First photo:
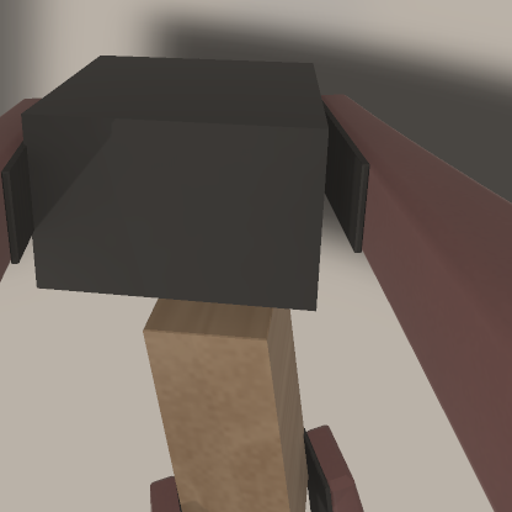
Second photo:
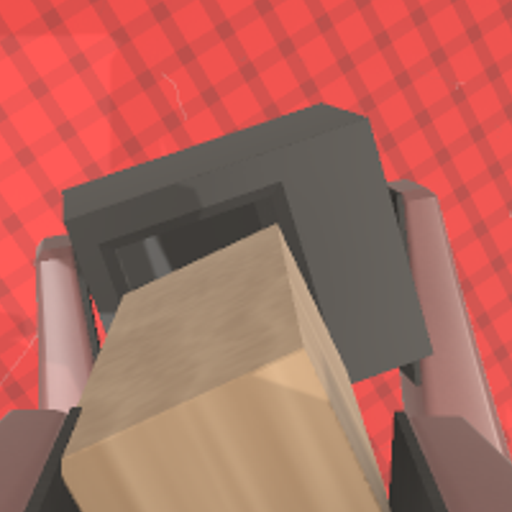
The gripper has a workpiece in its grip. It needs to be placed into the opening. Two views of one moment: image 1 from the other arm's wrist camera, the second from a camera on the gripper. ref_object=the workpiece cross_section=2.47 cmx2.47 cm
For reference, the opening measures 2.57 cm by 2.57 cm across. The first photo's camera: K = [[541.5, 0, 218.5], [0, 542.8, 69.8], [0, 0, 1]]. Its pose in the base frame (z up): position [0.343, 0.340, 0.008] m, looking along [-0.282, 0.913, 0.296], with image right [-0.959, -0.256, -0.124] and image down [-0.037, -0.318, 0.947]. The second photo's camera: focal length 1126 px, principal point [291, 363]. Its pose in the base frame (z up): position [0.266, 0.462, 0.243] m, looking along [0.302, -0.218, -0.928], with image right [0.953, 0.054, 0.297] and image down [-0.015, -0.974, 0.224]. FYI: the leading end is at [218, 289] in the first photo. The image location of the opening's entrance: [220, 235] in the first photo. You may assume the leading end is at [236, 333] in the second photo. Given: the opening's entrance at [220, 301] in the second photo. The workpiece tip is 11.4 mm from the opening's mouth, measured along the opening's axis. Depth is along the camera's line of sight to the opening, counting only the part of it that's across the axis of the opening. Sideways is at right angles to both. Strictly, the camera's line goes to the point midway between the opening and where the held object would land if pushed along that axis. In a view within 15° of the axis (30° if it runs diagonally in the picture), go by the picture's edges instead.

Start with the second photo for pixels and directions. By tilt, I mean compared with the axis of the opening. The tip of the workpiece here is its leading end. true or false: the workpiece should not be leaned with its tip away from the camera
true
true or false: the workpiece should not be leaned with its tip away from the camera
true
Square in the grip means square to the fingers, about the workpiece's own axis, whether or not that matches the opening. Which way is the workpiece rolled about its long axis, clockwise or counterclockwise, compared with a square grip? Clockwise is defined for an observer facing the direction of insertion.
Counterclockwise
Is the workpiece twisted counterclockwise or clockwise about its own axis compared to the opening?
Counterclockwise
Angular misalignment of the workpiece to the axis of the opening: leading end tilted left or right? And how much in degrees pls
7.3 degrees right
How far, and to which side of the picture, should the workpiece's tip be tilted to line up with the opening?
7.3° to the left
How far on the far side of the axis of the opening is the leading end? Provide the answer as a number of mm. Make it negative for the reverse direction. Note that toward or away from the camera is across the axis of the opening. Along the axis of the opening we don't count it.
+2.3
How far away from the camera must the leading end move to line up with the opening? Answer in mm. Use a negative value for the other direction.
-2.3
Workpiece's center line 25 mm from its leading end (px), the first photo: [233, 381]
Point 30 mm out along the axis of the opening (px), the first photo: [218, 354]
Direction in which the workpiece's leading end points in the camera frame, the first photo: [-0.13, -0.95, -0.30]
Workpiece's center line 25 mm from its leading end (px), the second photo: [237, 383]
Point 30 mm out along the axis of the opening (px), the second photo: [252, 354]
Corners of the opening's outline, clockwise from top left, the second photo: [115, 252], [273, 197], [320, 347], [170, 401]
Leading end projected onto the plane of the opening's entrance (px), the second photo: [225, 314]
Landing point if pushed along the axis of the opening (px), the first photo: [218, 241]
